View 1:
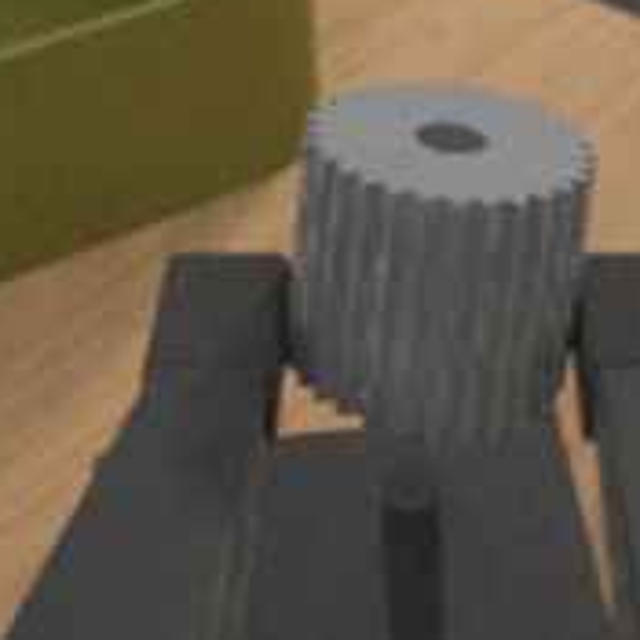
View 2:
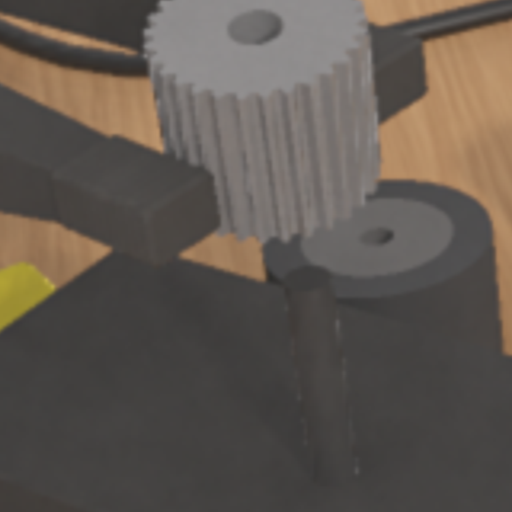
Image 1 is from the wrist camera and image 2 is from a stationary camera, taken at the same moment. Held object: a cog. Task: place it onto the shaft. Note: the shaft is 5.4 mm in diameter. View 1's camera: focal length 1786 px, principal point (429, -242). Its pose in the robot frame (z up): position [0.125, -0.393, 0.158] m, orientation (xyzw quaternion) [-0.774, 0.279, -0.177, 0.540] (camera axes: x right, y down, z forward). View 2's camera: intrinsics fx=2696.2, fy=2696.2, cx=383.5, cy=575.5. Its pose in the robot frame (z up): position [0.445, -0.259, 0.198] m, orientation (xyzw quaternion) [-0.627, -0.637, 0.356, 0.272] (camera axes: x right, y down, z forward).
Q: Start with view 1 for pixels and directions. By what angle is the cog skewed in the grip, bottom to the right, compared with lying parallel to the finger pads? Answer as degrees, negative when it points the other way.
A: -6.2
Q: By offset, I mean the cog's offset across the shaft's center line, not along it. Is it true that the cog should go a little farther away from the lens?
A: Yes
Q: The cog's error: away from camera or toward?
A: Toward the camera.
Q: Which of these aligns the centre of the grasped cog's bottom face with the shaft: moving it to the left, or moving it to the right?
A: left
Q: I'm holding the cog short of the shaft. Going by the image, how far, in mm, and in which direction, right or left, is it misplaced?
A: 1.6 mm, right
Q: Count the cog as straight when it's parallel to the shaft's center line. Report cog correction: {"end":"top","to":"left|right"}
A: {"end":"top","to":"left"}
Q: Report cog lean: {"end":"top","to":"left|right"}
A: {"end":"top","to":"right"}
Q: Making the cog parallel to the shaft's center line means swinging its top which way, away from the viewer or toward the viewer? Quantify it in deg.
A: 8.5° toward
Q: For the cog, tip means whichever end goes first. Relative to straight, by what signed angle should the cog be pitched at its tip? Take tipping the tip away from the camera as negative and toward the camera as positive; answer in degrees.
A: -8.5°
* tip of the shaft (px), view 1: (409, 485)
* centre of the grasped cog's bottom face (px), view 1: (424, 358)
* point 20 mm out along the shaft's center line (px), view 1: (401, 283)
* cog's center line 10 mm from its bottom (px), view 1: (438, 242)
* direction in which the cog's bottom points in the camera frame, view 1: [-0.11, 0.97, 0.21]
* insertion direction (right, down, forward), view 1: [0.03, 0.93, 0.35]
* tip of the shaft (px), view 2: (307, 278)
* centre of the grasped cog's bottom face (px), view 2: (275, 171)
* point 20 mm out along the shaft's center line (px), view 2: (284, 112)
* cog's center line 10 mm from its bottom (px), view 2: (265, 96)
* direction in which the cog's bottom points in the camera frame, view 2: [0.08, 0.66, 0.75]
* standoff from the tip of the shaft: 13.6 mm
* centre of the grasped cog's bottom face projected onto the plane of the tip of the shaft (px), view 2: (291, 282)
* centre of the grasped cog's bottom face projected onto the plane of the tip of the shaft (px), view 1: (429, 493)
